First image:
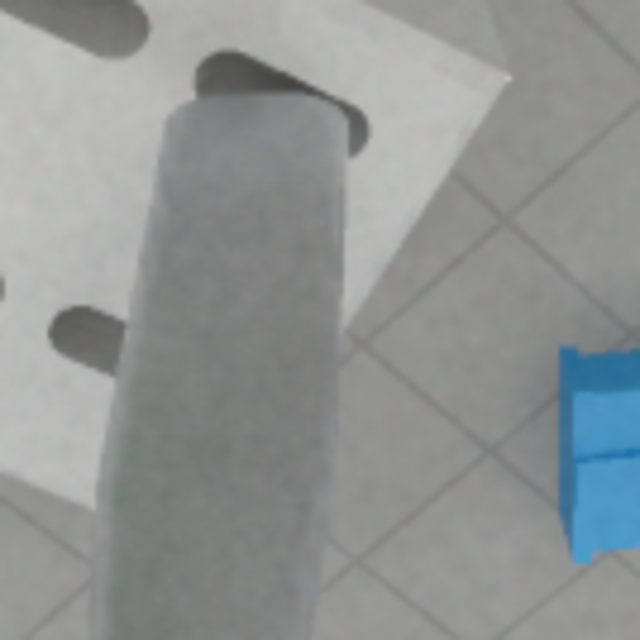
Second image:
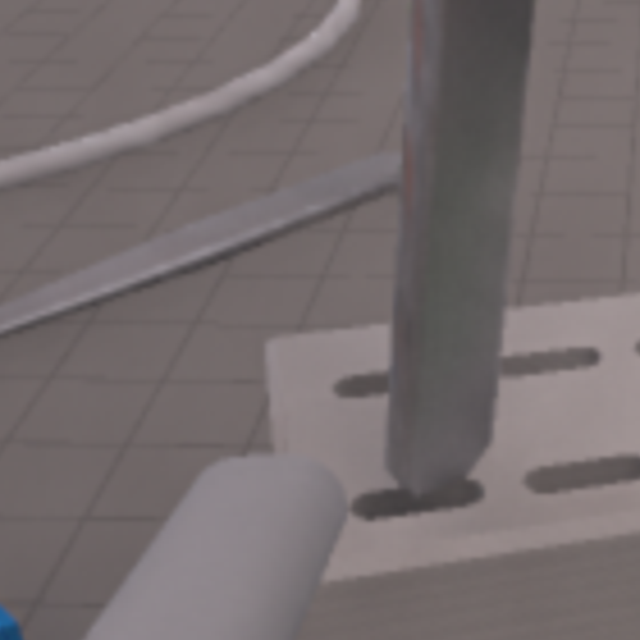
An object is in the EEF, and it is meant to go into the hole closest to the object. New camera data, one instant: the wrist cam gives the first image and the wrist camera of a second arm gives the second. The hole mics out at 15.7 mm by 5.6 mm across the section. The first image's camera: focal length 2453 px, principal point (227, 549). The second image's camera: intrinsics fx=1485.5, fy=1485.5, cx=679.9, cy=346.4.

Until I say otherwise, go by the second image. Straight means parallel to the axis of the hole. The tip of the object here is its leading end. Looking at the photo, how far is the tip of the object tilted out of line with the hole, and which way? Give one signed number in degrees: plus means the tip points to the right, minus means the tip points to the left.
-7°
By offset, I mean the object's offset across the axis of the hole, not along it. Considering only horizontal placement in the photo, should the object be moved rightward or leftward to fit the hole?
It should be moved leftward.
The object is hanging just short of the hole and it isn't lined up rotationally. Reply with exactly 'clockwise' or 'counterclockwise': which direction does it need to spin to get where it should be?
clockwise
